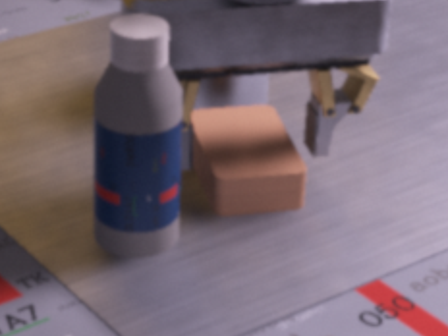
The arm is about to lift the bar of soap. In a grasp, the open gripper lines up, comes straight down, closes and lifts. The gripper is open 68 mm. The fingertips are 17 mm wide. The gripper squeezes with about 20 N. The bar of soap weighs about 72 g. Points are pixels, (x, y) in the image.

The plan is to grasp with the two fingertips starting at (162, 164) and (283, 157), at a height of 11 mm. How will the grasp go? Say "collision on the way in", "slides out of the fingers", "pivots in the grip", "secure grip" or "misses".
collision on the way in
